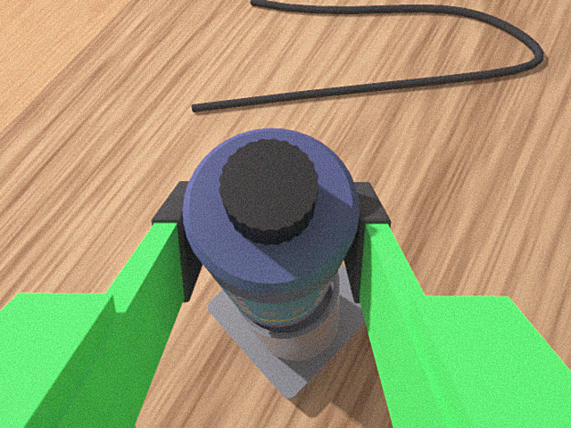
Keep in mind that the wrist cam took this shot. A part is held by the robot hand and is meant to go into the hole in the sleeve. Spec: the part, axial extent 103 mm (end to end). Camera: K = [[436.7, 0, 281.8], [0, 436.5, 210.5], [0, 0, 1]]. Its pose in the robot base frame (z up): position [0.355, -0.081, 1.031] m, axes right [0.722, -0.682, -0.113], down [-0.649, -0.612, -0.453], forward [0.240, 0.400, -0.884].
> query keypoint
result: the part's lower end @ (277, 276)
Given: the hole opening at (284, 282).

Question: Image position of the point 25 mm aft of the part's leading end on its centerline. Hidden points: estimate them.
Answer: (276, 263)
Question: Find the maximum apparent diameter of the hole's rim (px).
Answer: 98
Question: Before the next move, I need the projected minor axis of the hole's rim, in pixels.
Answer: 93
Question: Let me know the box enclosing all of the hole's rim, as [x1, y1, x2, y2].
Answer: [236, 238, 332, 331]
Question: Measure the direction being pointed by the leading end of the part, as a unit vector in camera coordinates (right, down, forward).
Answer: [0.01, 0.34, 0.94]
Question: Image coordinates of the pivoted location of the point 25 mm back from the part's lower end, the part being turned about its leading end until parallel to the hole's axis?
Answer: (269, 255)
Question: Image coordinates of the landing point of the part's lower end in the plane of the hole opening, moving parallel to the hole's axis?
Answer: (280, 284)
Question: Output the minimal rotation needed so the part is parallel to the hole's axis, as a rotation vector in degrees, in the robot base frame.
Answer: [-9, 1, 0]
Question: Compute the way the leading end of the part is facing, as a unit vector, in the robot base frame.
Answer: [0.01, 0.16, -0.99]
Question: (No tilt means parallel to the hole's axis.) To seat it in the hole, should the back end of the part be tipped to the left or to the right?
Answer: left
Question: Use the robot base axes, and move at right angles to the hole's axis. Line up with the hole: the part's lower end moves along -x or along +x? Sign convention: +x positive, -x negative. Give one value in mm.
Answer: +1.7
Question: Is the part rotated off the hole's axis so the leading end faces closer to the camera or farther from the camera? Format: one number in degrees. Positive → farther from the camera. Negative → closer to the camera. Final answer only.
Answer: +9
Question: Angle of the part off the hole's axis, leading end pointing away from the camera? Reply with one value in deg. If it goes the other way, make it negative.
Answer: +9
